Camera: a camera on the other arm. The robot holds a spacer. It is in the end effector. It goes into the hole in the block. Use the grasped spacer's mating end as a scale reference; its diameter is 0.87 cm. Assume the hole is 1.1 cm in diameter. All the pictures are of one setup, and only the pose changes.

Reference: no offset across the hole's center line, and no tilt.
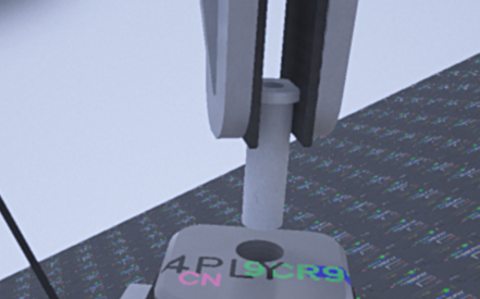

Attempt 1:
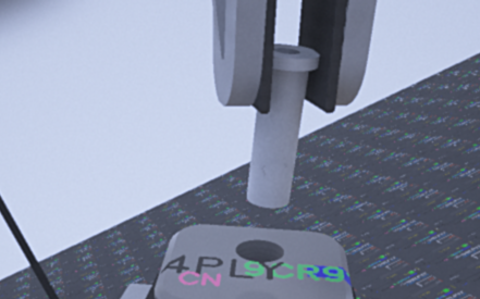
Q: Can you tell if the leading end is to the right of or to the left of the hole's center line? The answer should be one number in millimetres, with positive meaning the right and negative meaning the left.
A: 0.8
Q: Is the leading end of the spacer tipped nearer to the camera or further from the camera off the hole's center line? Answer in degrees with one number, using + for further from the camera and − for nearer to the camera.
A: 1
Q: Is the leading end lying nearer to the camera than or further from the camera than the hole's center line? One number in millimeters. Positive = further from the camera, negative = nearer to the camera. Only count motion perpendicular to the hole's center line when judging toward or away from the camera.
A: -4.4
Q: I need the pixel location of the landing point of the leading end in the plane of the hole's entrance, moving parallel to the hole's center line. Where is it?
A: (262, 260)

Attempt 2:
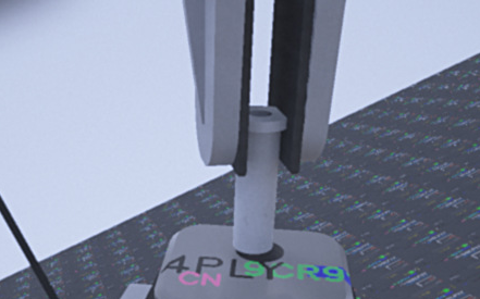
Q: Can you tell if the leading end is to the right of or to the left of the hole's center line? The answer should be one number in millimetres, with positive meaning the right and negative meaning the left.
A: -1.7
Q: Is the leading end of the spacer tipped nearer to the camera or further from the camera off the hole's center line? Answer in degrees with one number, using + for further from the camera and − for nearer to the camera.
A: 0
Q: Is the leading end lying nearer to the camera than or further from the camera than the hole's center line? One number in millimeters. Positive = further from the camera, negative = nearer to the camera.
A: -0.4
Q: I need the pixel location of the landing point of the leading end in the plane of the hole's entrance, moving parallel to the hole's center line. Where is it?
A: (252, 251)

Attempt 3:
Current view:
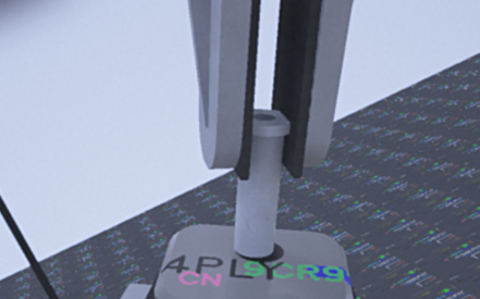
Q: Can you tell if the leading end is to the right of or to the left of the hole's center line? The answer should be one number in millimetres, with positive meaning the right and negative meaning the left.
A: -1.4
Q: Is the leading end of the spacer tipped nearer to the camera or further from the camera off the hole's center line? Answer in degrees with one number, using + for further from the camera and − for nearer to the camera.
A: 0
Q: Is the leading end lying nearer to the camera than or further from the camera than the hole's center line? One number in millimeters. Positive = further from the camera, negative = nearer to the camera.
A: -0.8
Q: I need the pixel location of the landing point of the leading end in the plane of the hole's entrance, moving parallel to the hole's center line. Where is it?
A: (253, 252)

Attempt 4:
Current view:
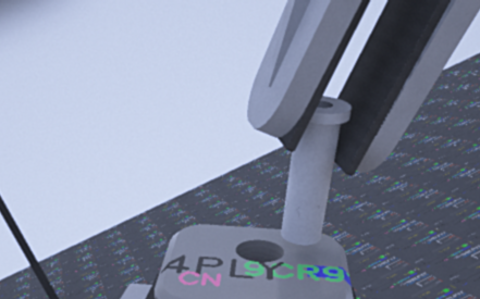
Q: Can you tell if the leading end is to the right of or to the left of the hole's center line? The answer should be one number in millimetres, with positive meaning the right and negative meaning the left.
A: 8.7
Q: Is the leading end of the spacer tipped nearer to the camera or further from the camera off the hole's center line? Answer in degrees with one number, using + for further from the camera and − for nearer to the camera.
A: 2
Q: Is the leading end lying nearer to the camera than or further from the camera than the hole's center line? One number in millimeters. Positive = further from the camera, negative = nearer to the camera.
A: 1.4
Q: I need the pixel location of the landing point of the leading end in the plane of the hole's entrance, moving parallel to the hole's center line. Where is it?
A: (299, 251)

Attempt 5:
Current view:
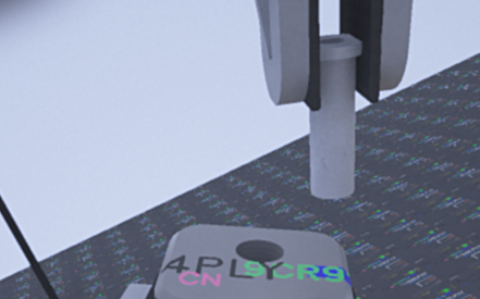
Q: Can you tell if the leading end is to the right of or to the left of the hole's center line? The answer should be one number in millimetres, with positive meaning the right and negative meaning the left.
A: 14.0
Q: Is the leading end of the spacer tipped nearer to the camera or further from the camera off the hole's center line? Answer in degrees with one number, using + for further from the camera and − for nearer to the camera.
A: 1
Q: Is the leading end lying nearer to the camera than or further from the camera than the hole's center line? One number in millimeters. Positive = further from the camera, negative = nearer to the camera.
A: -1.8
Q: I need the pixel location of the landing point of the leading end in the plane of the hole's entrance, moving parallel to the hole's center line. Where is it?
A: (322, 260)

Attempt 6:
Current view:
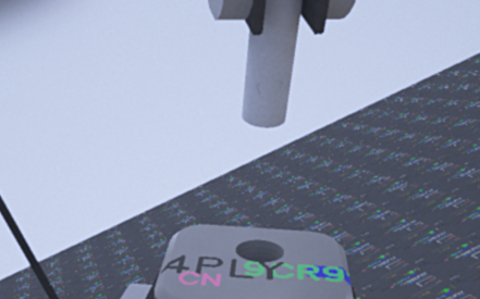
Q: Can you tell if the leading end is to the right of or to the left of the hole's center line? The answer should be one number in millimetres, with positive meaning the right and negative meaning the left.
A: -1.3
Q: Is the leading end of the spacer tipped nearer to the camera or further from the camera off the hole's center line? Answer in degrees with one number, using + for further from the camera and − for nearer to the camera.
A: 11
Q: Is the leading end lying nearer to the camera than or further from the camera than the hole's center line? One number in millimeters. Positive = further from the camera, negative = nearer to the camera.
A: -1.1
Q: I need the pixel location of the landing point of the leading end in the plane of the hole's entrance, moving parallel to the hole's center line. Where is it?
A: (254, 252)

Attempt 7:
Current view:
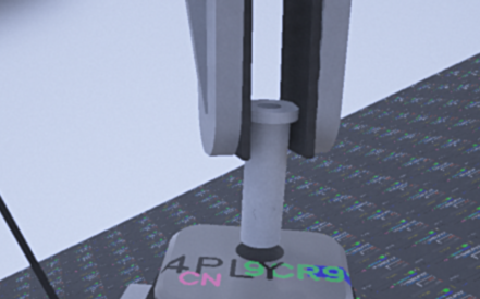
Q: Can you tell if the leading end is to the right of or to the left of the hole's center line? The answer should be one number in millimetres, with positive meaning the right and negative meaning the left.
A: -0.1
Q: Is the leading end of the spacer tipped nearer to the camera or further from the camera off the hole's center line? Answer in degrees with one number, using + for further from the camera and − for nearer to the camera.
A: -2
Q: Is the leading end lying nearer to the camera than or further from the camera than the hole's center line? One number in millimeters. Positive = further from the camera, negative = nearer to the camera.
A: 0.0
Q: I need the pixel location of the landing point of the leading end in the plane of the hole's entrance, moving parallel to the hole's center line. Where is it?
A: (259, 250)
